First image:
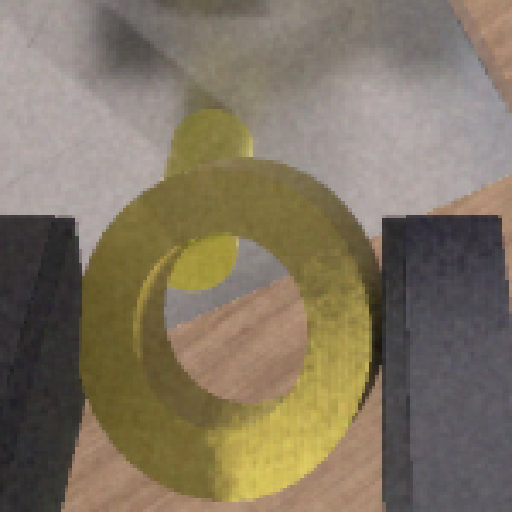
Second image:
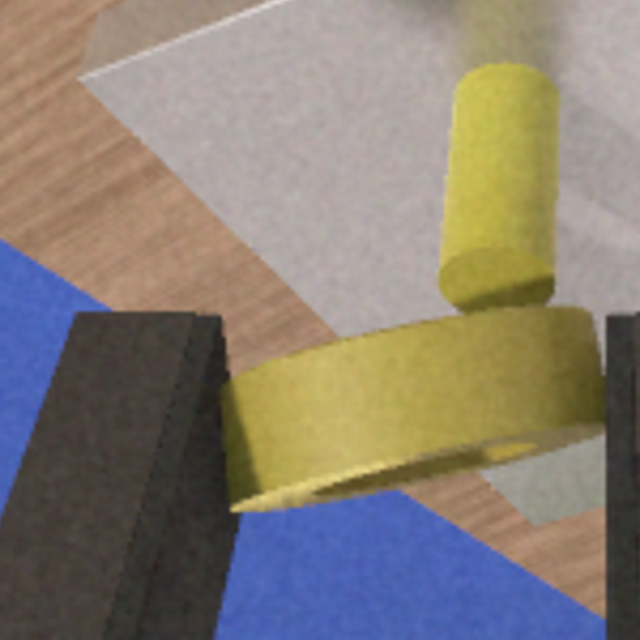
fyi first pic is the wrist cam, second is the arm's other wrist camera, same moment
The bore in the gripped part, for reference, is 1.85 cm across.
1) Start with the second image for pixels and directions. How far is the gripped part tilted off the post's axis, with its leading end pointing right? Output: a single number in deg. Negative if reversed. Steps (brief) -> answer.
Leading end at (409, 352)
10 mm back along its center line: (427, 481)
If it were straight, that would be at (398, 466)
The difference has a component of 30.2 px right
At about 12.49 px/mm, that's 30.2 / 12.49 = 2.4 mm
Its rear end leans asin(2.4 / 10) = 14° that way, so its leading end points left
Answer: -14

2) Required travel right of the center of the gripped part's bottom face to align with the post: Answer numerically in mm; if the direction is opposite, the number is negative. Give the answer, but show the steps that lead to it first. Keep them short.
Leading end at (409, 352), post at (496, 283)
Gap along the axis ≈ 7.7 mm
Pushed straight on, it lands at (417, 273)
Its miss has a component of 79.5 px left
Scale that way ≈ 11.37 px/mm
Offset = 79.5 / 11.37 = 7.0 mm
Answer: 7.0

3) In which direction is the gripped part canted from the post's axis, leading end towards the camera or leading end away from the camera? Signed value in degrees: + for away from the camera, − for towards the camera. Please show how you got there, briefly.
If it were straight, the gripped part would be seen about 57° from end-on
It's seen about 83° from end-on
Its rear end leans 83 - 57 = 26° away from the camera, so its leading end points towards the camera
Answer: -26

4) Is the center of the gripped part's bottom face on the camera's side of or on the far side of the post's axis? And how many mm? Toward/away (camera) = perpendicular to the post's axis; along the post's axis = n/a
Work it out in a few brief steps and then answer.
The second image: leading end at (409, 352), post at (496, 283)
The first image: leading end at (245, 309), post at (190, 251)
Let g be the gap along the axis, d the offset away from the second image's camera, and s the offset to the right in the second image
s ≈ -7.0 mm
In the second image it looks 5.7 mm out along the axis: 0.82 g + 0.58 d + 0.02 s = 5.7
In the first image it looks 4.7 mm out along the axis: 0.61 g - 0.78 d + 0.09 s = 4.7
Solving: g = 7.7 mm, d = -0.8 mm
Answer: Camera's side, 0.8 mm
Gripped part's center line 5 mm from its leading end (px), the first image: (231, 321)
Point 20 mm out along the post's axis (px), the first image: (163, 384)
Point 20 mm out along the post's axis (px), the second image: (484, 504)
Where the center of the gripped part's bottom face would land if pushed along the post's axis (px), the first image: (251, 262)
